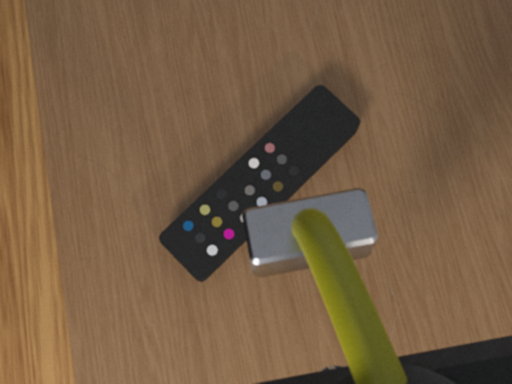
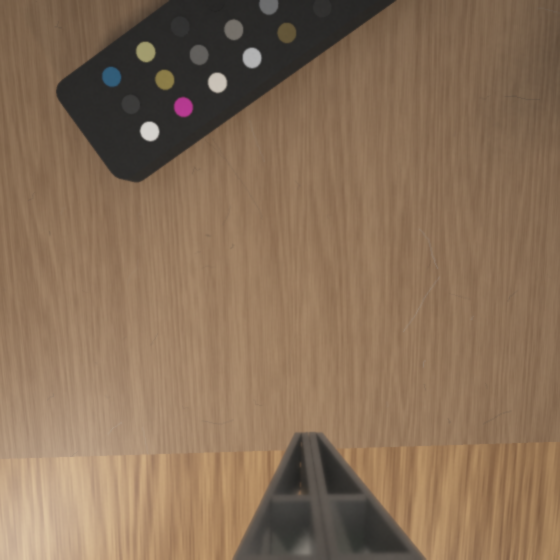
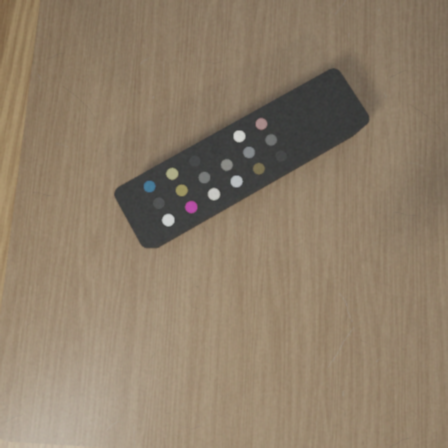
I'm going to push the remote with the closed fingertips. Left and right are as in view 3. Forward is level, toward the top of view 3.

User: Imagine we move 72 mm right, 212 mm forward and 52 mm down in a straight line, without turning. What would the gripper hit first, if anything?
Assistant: Nothing
